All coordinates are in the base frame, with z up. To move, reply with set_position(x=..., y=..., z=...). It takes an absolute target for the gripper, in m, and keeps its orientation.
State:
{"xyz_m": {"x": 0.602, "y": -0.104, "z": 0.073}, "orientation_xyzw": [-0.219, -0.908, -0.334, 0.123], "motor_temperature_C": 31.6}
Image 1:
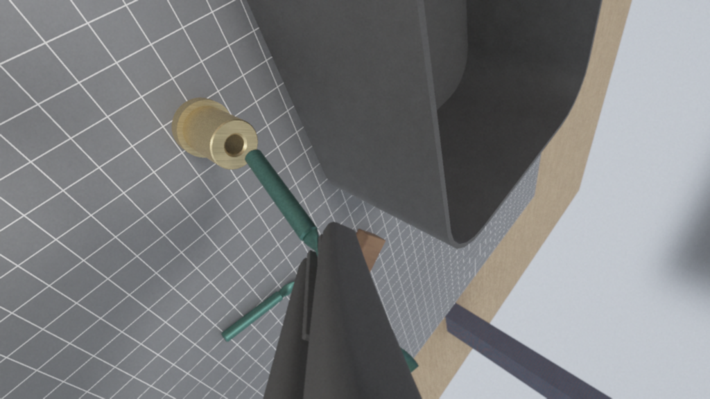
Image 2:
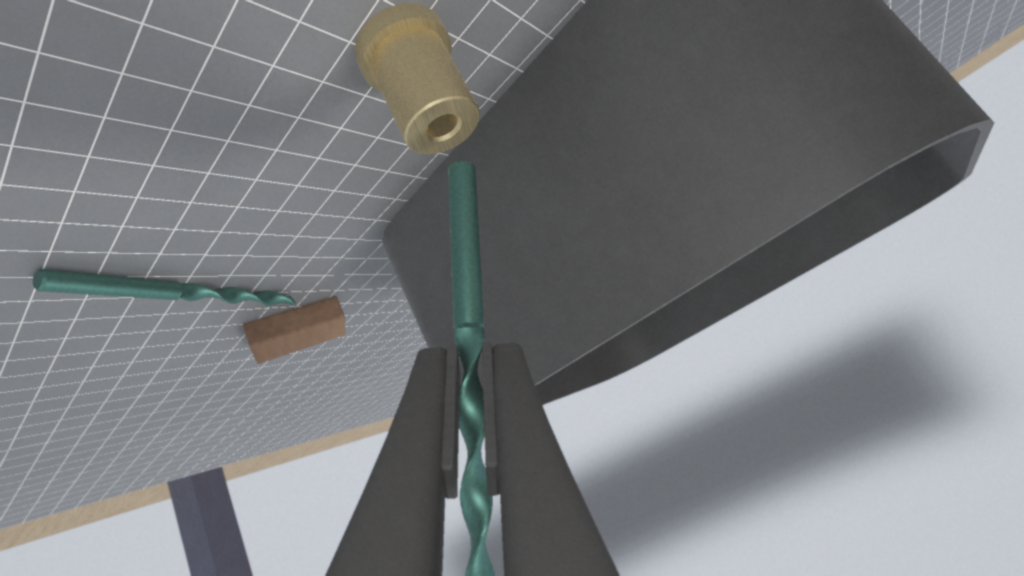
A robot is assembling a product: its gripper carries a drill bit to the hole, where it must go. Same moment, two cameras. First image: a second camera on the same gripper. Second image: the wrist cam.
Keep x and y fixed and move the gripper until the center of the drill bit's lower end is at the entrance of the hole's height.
set_position(x=0.602, y=-0.104, z=0.063)
